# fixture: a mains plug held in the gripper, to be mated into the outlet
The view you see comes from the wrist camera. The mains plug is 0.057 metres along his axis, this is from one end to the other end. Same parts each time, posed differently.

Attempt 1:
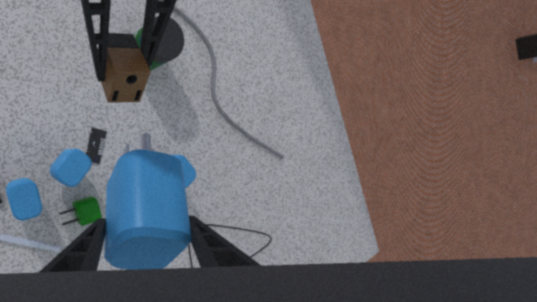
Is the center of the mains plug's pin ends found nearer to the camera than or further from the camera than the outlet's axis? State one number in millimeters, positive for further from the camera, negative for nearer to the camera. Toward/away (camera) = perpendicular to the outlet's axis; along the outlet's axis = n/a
7

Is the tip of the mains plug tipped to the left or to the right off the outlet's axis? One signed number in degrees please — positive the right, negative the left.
14

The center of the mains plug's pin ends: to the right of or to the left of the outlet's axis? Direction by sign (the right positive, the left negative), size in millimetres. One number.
-4

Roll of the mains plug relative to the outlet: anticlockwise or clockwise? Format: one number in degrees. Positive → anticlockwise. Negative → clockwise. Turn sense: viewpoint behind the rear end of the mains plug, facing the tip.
-3

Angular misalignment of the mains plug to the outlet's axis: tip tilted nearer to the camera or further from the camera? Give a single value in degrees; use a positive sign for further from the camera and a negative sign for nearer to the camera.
7
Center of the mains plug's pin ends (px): (141, 143)
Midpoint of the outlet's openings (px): (128, 88)

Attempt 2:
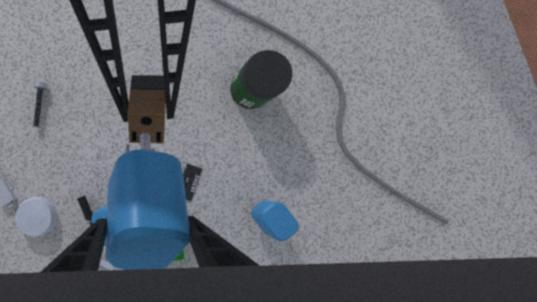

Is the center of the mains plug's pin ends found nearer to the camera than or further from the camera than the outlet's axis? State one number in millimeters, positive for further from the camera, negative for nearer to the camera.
-1

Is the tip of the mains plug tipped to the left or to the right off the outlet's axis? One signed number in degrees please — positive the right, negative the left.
-4

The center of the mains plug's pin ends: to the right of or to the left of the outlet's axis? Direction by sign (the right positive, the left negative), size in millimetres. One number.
-2

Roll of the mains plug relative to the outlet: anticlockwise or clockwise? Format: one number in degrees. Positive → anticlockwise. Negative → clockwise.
-16

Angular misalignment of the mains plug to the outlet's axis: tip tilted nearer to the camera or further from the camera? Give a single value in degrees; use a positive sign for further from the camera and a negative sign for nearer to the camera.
-3
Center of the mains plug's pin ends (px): (141, 143)
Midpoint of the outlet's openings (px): (146, 129)

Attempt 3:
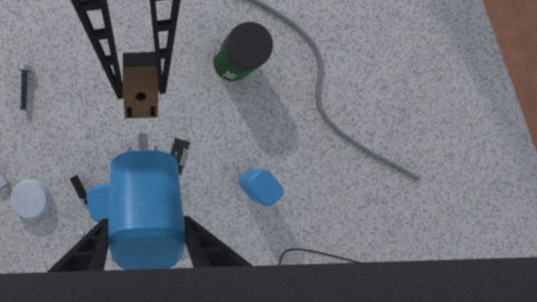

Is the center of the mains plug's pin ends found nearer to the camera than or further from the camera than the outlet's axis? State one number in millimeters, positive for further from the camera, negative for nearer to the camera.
0

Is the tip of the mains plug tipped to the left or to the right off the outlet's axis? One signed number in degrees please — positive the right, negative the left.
0

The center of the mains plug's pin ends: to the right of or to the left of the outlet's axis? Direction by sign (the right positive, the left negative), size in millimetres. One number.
0

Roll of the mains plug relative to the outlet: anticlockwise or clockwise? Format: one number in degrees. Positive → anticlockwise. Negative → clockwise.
0

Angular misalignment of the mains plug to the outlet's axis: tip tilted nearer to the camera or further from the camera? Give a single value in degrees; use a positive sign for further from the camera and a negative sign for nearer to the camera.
0
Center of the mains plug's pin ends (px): (142, 143)
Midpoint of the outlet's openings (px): (140, 105)

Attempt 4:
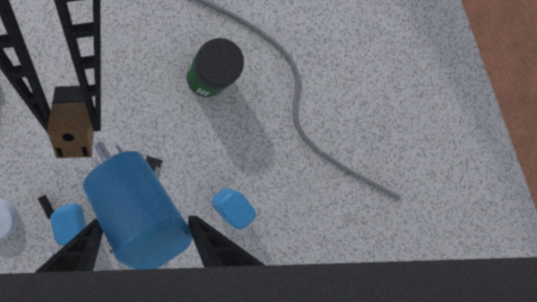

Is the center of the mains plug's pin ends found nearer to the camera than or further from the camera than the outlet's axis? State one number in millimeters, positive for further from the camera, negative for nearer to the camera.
-4

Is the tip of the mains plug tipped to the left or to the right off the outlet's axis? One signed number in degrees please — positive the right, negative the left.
-24

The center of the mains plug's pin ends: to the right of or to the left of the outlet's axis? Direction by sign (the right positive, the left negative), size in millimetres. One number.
16

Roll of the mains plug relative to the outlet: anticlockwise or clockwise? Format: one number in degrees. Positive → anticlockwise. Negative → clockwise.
20

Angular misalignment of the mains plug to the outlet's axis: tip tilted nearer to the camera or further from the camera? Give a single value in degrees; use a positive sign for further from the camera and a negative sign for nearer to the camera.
5
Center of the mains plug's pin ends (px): (104, 150)
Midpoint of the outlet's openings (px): (70, 145)
